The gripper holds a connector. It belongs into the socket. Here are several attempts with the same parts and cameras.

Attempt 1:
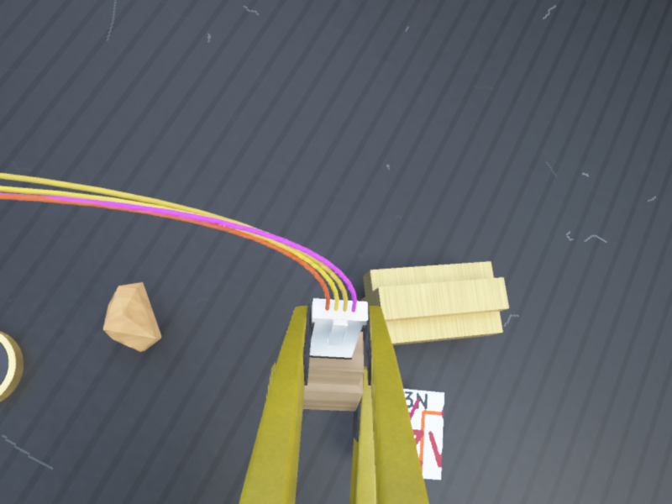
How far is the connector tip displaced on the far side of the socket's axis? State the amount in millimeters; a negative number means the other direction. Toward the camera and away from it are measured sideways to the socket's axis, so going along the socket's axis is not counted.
-0.3

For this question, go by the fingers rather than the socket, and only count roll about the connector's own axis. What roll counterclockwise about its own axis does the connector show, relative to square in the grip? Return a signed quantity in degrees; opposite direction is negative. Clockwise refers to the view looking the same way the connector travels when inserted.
0.5

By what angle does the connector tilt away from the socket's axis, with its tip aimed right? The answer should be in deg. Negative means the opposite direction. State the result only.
0.0

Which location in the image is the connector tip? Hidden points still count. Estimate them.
(329, 348)

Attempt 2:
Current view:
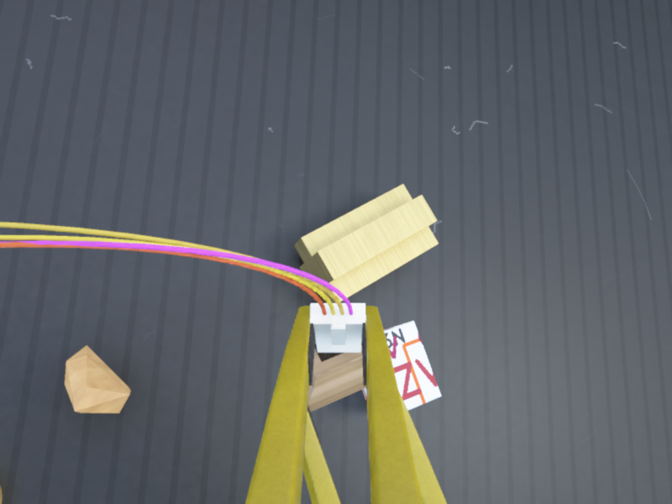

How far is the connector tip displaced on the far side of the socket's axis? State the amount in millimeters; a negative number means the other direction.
-0.2

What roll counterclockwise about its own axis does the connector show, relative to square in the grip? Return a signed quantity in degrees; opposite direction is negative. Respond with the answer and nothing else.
0.0

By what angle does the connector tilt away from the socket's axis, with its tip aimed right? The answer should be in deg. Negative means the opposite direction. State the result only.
5.2

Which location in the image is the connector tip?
(339, 344)

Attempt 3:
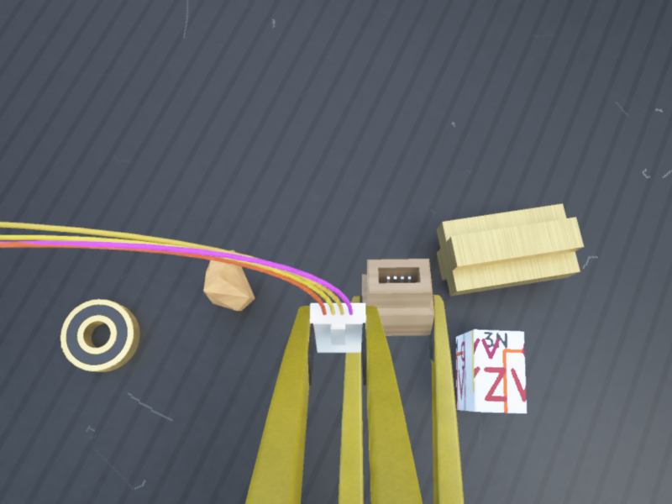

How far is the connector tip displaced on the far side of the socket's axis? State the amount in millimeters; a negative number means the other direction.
-23.9

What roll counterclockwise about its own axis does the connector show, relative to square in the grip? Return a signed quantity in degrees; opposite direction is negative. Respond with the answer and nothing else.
0.0

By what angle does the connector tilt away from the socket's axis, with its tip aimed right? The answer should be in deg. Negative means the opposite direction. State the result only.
-1.4

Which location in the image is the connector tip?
(339, 344)

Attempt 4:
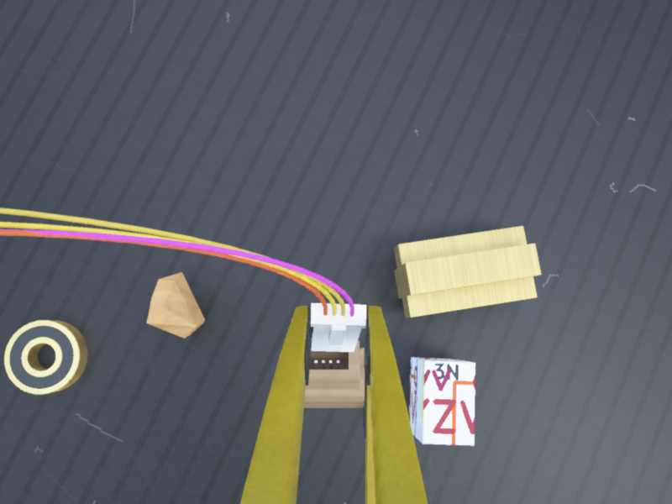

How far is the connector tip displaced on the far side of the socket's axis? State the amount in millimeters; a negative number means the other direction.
0.9

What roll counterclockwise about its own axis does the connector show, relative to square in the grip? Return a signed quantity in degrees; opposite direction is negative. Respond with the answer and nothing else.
0.0

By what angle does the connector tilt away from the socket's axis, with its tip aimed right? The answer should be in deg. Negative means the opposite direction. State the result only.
-5.7

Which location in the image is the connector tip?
(332, 343)

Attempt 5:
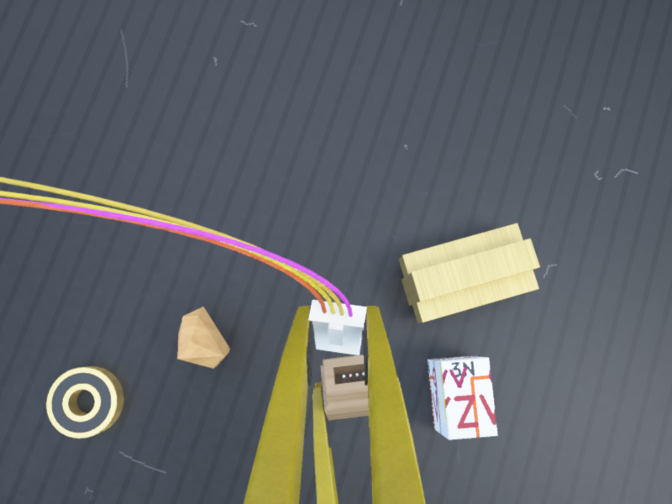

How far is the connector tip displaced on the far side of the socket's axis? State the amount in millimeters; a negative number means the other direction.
-0.4

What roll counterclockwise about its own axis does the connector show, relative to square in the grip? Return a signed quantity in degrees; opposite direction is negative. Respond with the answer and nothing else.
-8.6

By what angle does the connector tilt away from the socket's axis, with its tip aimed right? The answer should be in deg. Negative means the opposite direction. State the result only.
-3.5

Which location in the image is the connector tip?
(339, 344)

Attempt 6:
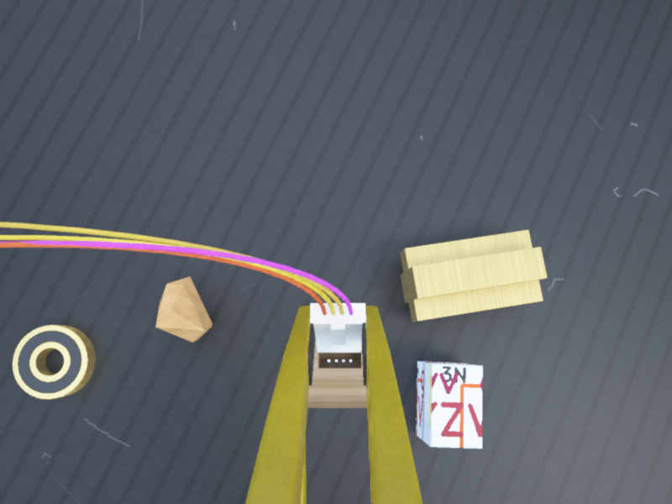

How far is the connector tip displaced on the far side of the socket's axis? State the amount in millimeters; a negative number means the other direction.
0.0

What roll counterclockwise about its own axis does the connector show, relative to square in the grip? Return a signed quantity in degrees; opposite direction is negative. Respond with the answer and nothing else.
0.0

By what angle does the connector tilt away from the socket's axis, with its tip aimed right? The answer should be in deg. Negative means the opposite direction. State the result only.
0.0

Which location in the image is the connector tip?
(339, 344)

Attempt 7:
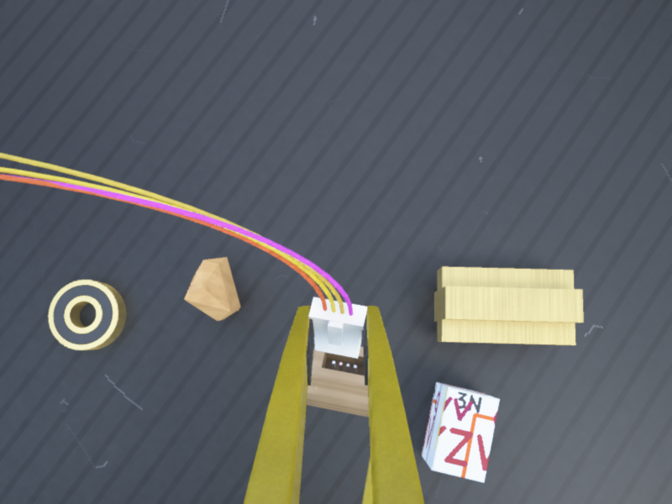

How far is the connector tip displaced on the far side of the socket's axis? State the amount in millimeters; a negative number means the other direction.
0.3

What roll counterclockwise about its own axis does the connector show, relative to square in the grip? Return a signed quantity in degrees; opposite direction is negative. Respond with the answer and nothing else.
-11.3

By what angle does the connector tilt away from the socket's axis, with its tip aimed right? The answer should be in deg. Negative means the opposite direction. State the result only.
-0.7

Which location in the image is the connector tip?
(338, 346)

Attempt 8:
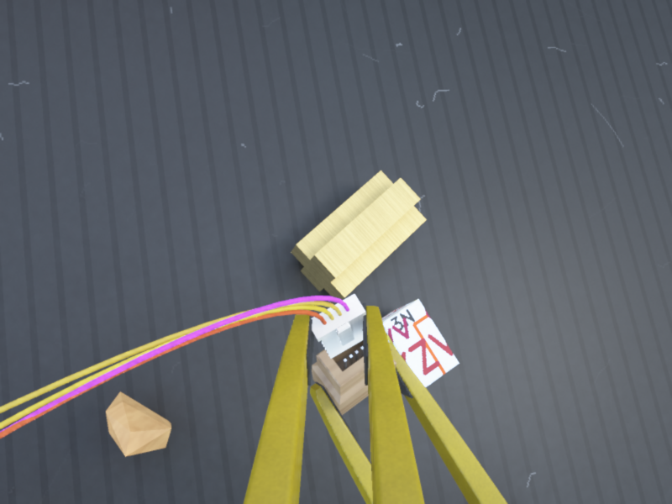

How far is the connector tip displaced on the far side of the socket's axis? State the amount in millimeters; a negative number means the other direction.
-1.7

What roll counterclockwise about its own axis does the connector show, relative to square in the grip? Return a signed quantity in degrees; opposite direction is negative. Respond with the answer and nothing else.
29.4

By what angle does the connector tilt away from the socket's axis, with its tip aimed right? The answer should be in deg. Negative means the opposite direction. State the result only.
5.5

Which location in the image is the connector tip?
(345, 340)
